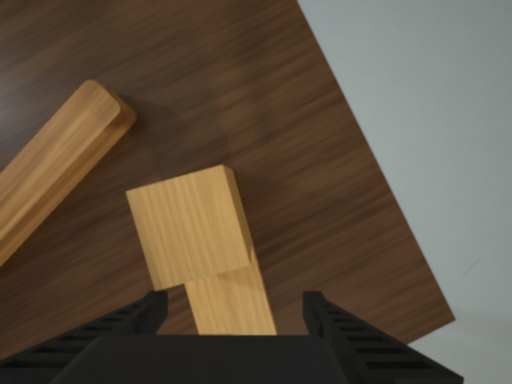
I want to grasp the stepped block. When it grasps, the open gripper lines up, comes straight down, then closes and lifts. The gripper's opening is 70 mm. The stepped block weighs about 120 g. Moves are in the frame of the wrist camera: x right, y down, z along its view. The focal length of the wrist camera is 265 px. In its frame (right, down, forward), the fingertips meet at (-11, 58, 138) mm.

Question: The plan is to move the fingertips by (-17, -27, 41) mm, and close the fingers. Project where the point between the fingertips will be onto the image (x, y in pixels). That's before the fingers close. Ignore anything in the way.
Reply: (214, 238)

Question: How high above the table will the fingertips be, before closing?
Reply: 13 mm

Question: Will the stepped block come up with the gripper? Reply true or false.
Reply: true

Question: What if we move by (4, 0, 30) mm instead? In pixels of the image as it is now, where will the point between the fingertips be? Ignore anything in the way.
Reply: (245, 283)
